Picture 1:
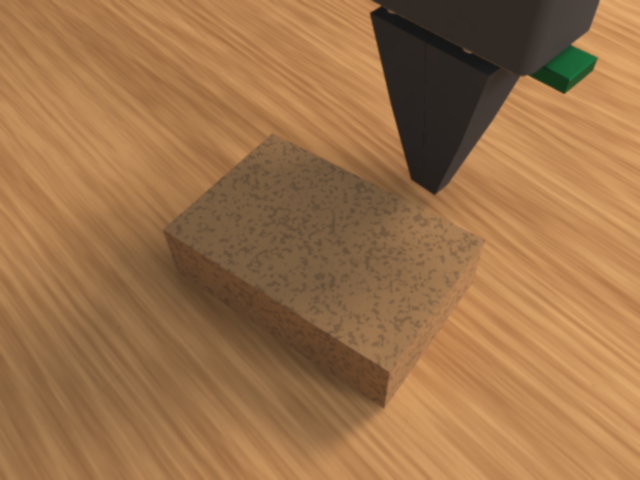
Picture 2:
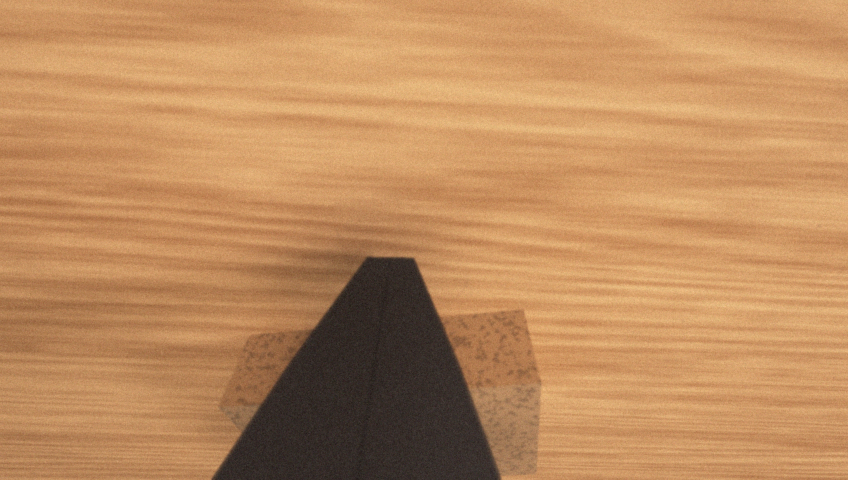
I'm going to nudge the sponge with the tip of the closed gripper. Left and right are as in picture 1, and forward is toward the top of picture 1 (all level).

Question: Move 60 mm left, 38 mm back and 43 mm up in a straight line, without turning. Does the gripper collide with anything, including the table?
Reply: Yes.
